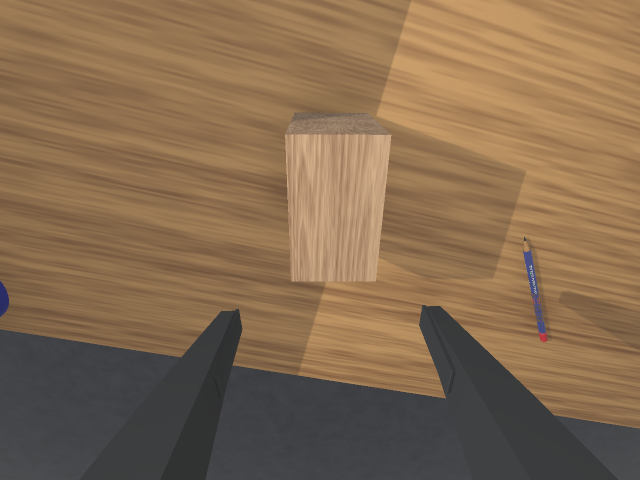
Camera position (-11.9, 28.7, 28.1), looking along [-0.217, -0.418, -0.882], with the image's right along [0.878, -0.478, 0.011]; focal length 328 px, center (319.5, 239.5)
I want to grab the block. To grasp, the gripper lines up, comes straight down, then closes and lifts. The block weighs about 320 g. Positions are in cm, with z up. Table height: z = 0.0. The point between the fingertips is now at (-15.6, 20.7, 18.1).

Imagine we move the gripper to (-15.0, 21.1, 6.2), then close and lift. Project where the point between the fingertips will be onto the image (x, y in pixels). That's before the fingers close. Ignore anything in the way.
(329, 195)

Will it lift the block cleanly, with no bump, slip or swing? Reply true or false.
true

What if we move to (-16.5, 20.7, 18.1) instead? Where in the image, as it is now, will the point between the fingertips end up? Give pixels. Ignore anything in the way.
(310, 325)

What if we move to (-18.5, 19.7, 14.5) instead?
(289, 304)

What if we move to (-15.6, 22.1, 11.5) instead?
(314, 220)

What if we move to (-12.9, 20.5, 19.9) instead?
(407, 327)
